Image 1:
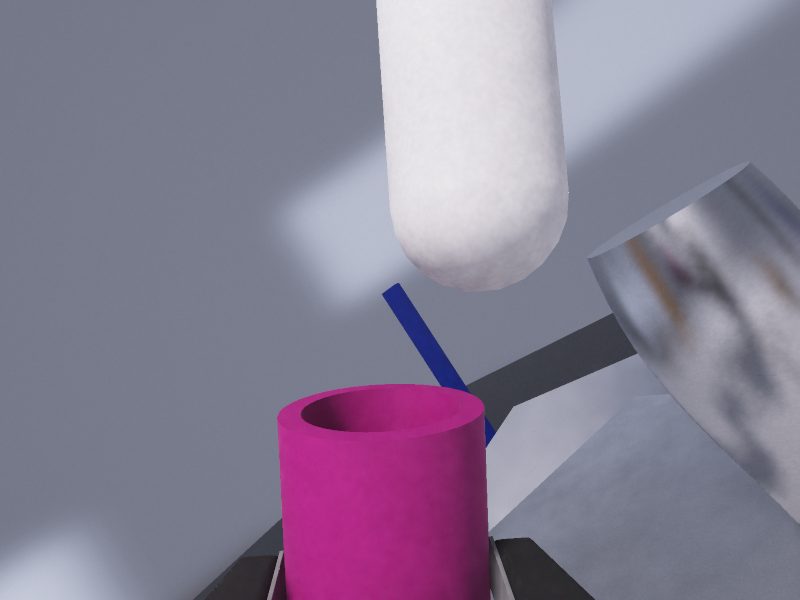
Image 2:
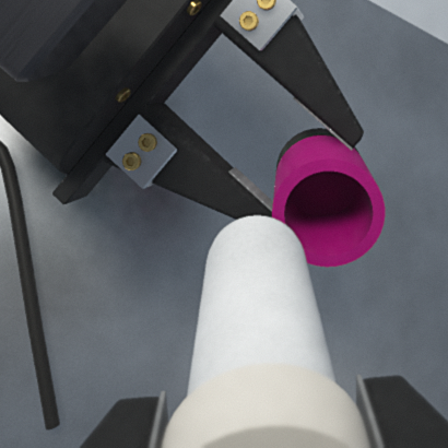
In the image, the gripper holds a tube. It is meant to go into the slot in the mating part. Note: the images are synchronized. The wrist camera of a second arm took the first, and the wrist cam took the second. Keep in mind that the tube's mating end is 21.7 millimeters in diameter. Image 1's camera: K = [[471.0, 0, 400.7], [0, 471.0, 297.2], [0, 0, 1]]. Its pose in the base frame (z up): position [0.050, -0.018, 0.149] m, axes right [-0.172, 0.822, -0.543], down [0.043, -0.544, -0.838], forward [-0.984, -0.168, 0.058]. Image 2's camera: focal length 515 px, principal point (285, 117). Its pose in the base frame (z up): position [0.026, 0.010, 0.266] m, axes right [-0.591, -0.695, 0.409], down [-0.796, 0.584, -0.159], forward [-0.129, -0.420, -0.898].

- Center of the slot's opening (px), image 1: (381, 406)
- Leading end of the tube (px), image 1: (483, 290)
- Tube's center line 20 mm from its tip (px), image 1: (471, 132)
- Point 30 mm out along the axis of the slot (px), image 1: (373, 207)
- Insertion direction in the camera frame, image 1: [0.04, 1.00, 0.04]
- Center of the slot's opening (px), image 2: (328, 213)
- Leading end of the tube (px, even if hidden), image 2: (255, 243)
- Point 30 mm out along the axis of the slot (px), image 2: (338, 263)
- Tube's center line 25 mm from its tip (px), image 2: (258, 302)
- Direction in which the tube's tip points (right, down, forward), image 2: [-0.08, -0.21, 0.97]
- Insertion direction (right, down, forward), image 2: [0.01, -0.17, 0.99]
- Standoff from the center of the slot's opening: 0.0174 m
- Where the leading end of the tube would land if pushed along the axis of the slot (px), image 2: (259, 217)
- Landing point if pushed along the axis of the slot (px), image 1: (488, 429)
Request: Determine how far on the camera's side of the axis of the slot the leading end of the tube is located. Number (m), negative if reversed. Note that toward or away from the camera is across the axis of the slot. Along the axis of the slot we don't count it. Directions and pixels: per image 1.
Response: 0.0120
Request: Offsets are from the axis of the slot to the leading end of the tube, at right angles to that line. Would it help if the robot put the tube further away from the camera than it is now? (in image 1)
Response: Yes
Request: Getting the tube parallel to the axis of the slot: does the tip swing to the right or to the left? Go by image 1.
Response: Left
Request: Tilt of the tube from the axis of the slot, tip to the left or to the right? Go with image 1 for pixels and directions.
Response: Right
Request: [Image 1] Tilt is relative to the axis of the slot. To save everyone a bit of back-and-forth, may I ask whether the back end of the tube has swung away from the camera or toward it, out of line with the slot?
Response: Away
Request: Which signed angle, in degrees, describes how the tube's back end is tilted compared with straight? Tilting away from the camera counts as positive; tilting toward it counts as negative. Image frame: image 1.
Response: +5°
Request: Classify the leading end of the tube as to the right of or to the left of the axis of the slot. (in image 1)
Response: Right
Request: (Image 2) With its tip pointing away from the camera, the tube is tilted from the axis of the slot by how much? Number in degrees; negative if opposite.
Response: -3
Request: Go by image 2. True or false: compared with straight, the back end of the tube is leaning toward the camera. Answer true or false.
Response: false
